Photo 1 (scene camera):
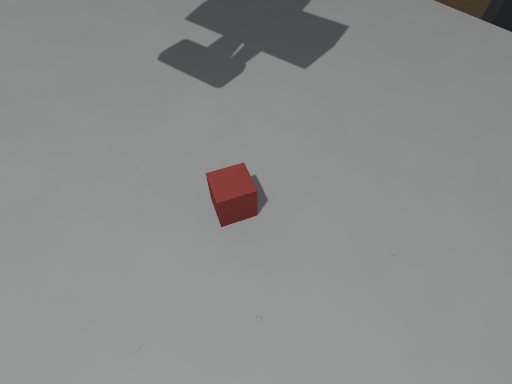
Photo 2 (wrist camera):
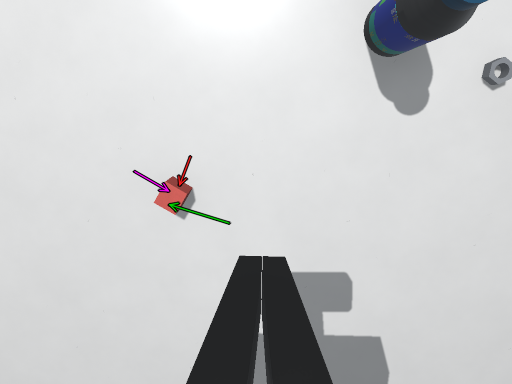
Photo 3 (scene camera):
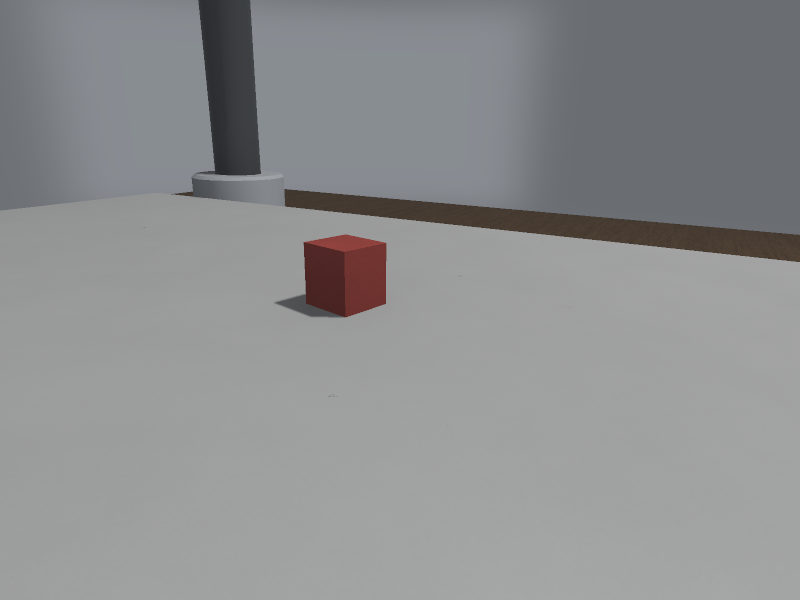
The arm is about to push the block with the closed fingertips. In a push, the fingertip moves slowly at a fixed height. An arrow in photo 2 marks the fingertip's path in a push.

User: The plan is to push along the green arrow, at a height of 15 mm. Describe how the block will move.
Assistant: It slides, and turns clockwise by about 60° (seen from above).

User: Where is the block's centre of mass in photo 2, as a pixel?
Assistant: [173, 194]
